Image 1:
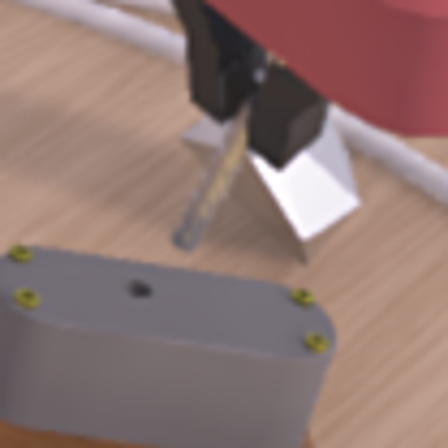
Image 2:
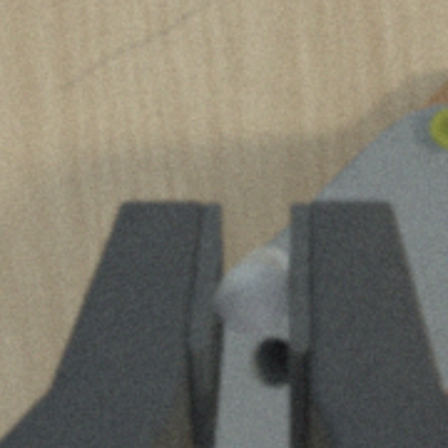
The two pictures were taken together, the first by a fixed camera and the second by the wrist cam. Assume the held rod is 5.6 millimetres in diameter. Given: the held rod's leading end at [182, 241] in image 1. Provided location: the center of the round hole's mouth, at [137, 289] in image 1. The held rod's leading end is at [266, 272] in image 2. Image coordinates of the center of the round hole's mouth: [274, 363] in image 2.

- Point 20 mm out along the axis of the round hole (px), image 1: [164, 200]
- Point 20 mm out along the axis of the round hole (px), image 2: [234, 387]
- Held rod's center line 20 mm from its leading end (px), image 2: [261, 283]
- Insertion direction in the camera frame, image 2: [0.18, 0.07, 0.98]
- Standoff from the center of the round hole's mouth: 7 mm
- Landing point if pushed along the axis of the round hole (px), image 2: [279, 269]
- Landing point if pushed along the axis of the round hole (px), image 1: [172, 273]
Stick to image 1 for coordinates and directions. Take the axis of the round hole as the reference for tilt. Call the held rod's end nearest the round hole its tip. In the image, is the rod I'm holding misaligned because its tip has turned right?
No
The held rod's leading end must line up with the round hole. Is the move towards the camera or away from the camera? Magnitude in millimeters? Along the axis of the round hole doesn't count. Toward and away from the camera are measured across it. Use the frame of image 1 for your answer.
9 mm towards
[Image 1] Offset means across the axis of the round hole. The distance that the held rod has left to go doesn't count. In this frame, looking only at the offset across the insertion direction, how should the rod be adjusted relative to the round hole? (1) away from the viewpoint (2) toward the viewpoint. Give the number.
2
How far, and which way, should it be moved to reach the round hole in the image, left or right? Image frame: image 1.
6 mm left
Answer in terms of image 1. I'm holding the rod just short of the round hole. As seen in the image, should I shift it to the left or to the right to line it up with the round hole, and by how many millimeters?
To the left, 6 mm
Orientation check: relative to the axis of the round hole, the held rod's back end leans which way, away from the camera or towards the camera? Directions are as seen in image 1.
Towards
